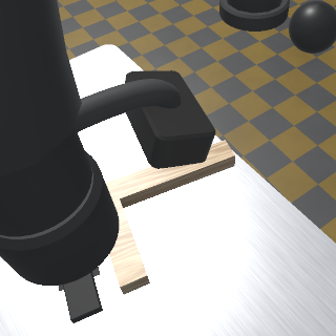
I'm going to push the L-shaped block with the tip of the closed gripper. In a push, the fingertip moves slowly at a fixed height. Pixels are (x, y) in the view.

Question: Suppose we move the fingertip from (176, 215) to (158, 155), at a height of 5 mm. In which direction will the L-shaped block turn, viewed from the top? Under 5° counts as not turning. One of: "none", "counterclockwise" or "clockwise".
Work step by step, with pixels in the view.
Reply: In the view, it goes mostly up.
The center of mass is at (150, 199).
The push's line passes right of the center of mass.
Pushing up, right of the center of mass, turns it counterclockwise.
Answer: counterclockwise
